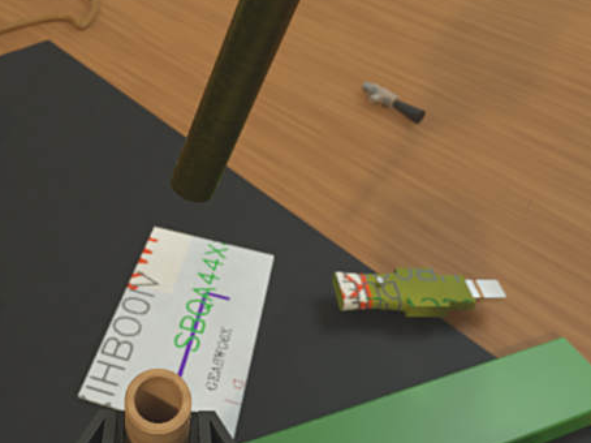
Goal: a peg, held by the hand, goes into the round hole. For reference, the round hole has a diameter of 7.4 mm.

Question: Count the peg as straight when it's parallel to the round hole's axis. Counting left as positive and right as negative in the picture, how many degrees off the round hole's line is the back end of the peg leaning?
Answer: -14°
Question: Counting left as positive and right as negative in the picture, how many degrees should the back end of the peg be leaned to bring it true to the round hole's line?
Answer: 14°
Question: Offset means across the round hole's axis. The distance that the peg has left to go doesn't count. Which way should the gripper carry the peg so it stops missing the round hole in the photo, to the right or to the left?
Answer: It should carry it to the left.
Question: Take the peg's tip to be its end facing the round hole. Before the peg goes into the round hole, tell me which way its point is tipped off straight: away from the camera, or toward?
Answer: Toward
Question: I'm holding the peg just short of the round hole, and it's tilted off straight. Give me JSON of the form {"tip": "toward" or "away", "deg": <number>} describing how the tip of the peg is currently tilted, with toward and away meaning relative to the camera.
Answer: {"tip": "toward", "deg": 3}
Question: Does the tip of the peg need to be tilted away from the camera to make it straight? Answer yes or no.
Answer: yes
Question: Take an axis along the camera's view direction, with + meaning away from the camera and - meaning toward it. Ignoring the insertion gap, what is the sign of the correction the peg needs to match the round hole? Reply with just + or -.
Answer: -
